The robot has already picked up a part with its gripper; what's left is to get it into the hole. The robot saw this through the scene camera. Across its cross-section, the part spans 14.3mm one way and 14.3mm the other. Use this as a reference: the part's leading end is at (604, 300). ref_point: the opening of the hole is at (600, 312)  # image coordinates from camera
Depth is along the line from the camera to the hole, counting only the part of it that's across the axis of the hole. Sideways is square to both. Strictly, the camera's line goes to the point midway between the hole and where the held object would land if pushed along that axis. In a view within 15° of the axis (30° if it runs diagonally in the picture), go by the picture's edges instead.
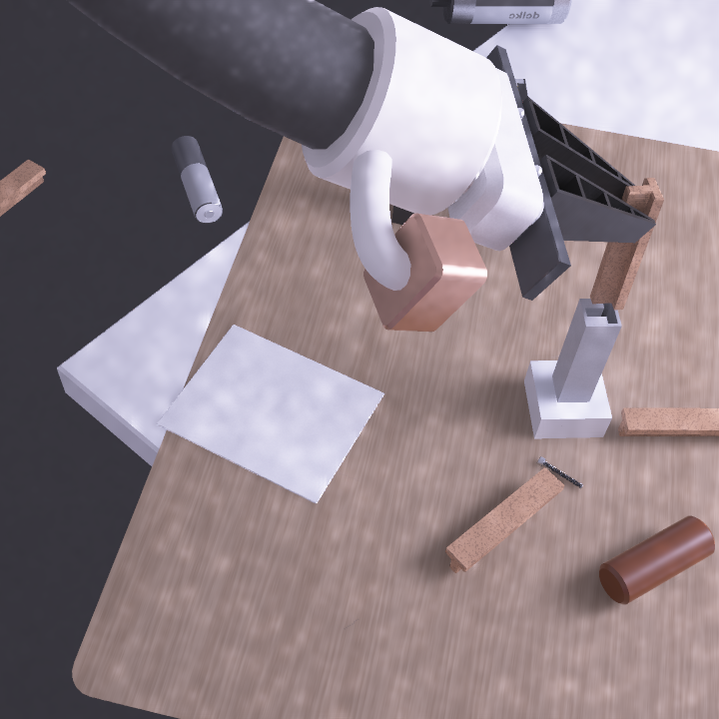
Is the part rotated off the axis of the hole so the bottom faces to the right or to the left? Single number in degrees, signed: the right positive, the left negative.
1
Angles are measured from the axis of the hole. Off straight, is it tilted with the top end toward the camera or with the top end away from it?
Top away
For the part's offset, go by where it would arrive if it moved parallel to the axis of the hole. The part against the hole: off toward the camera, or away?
away
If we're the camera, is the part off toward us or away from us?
away from us
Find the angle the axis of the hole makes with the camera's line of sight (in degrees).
42 degrees
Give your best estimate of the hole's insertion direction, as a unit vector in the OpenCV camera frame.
[-0.04, 0.58, 0.81]
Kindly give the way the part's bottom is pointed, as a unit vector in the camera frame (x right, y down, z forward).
[-0.03, 0.61, 0.79]
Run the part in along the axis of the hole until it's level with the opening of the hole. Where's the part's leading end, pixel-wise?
(602, 306)
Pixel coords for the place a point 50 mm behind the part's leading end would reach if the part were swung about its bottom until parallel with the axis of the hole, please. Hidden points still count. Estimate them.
(632, 230)
